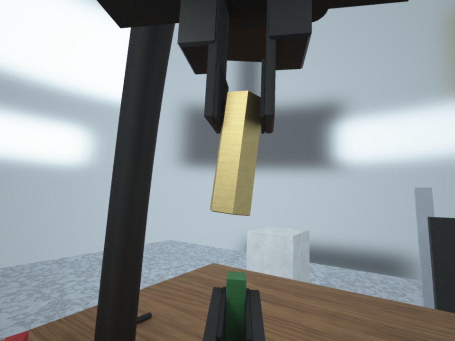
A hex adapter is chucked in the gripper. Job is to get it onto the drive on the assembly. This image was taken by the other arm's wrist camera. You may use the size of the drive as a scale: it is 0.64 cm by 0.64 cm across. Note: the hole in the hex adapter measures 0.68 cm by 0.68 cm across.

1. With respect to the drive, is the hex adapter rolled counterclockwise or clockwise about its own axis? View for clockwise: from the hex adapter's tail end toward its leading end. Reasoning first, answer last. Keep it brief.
Across its leading end, its midline runs from (211, 210) to (248, 216)
Matched to the drive, that would run from (209, 210) to (249, 215)
So it's rolled about 19° clockwise
Answer: clockwise

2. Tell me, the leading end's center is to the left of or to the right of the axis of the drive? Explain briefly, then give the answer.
Leading end at (229, 213), drive at (236, 273)
Gap along the axis ≈ 19.7 mm
Pushed straight on, it lands at (226, 273)
Its miss has a component of 10.2 px left
Scale that way ≈ 3.02 px/mm
Offset = 10.2 / 3.02 = 3.4 mm
Answer: left

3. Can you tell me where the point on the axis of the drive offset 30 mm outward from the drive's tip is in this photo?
(240, 183)

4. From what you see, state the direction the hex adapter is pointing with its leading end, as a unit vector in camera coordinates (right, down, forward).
[-0.13, 0.98, -0.13]

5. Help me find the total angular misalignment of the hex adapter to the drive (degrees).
5 degrees
